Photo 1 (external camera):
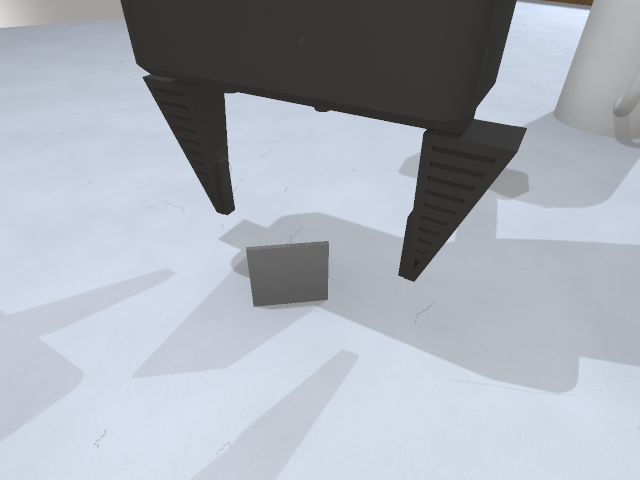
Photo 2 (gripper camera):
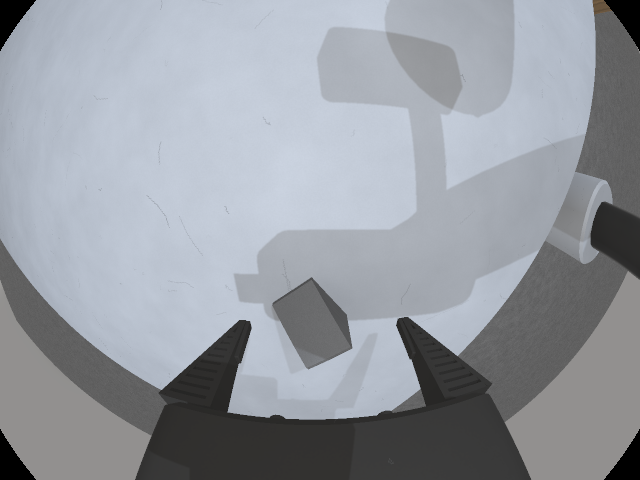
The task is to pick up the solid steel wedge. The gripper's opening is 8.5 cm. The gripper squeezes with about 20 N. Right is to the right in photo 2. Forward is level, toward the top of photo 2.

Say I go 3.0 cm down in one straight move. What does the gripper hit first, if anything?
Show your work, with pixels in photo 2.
Path of the gripper's tip: (324, 325) to (323, 295)
Height above the table: 2.1 cm to -0.9 cm
After 2.1 cm, a finger hits the table at (391, 297).
Answer: The table
